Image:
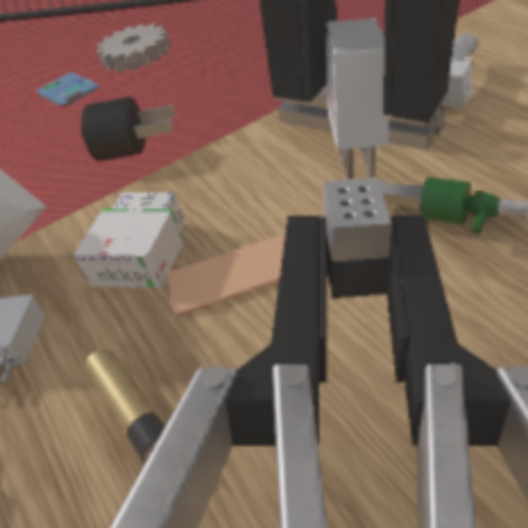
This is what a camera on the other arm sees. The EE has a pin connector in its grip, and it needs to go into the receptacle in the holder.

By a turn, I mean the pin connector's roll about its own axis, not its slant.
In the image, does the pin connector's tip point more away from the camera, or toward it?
Away
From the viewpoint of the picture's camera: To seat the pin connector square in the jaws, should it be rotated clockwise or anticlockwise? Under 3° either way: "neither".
Clockwise
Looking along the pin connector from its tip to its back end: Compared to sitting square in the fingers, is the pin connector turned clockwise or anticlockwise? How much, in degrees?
30° clockwise
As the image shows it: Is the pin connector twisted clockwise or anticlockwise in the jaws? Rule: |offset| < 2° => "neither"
Anticlockwise
